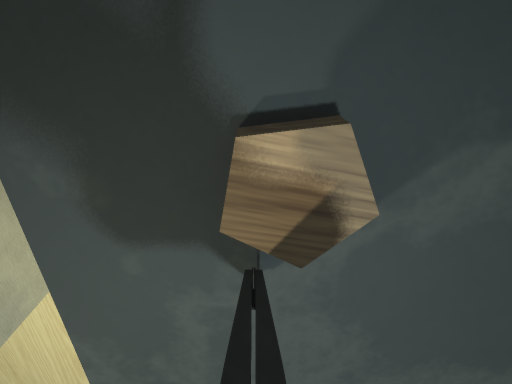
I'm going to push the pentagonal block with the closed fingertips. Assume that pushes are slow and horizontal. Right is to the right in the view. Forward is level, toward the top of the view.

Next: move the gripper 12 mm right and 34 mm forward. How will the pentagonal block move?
It slides along with almost no turn.
